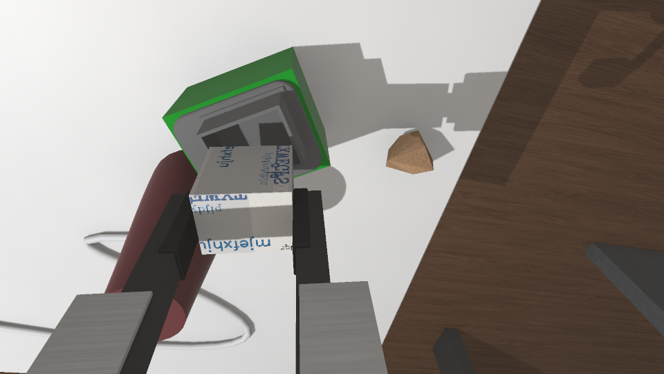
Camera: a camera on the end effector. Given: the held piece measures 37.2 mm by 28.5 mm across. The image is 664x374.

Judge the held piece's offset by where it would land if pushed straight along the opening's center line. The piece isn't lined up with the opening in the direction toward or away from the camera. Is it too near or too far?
Too far
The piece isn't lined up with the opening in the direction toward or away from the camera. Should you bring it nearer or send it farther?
Nearer
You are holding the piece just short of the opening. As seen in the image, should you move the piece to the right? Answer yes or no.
No
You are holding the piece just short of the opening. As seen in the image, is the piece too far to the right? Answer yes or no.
Yes
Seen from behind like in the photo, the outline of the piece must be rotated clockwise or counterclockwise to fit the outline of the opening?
counterclockwise
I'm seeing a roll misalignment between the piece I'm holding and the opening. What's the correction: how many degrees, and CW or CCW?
20.1° CCW
